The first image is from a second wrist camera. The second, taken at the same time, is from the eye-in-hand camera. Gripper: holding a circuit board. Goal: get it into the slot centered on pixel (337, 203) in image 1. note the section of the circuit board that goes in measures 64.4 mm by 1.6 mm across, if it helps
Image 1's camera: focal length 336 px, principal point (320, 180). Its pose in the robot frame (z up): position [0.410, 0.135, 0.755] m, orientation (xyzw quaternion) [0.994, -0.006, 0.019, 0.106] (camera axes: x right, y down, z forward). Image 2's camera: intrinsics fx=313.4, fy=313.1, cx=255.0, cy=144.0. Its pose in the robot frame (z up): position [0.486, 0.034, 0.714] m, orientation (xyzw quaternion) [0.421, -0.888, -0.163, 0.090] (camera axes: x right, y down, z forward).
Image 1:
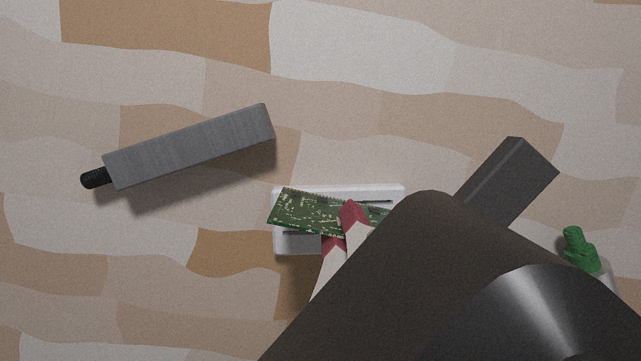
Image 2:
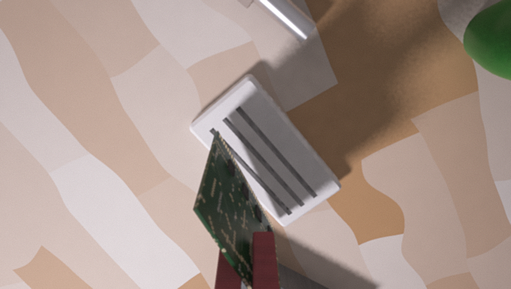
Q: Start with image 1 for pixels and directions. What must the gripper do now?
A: Tilt the circuit board's tail end 2.3 degrees away from the viewer, pivoting on its leading end. Turn it 13.5 degrees anticlockwise, as seen from its tail end. Move the circuit board 1.6 mm to the left and 3.6 mm away from the viewer. Then guide it straight in.
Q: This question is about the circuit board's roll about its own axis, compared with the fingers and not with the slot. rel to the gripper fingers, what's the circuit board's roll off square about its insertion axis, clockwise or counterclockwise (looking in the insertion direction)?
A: counterclockwise
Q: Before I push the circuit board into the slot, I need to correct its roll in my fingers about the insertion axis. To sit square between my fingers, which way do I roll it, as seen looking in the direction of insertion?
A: Clockwise
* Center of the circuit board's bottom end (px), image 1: (339, 199)
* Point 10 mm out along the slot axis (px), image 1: (338, 208)
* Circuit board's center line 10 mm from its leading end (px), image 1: (340, 204)
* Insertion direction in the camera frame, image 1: [-0.04, -0.21, 0.98]
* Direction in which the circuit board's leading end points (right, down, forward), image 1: [-0.01, -0.18, 0.98]
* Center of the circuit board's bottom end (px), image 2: (247, 183)
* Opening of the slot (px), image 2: (253, 174)
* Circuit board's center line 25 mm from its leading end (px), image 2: (246, 212)
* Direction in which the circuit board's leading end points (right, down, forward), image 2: [-0.01, -0.40, 0.91]
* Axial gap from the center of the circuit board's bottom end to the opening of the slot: 5.8 mm
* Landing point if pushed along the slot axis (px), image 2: (247, 177)
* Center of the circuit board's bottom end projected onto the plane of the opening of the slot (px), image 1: (338, 197)
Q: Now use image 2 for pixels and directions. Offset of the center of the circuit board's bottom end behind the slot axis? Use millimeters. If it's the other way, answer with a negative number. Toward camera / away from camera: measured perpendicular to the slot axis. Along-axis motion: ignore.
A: 2.1
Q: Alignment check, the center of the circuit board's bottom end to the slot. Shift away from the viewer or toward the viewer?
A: Toward
